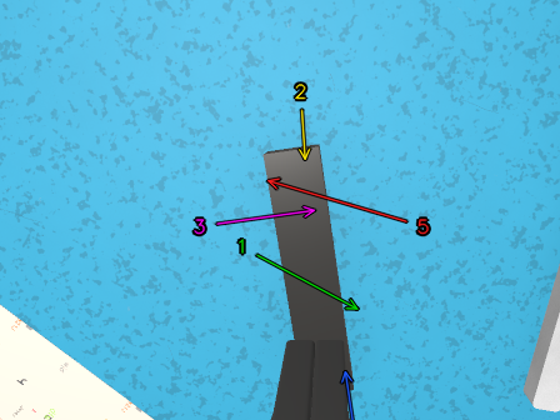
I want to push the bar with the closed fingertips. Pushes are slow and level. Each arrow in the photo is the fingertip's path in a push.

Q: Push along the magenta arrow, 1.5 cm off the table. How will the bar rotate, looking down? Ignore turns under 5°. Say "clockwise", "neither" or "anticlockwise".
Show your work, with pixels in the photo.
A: The push goes from (217, 223) to (314, 210).
In the photo, it goes mostly right.
The center of mass is at (311, 272).
The push's line passes above the center of mass.
Pushing right, above the center of mass, turns it clockwise.
Answer: clockwise
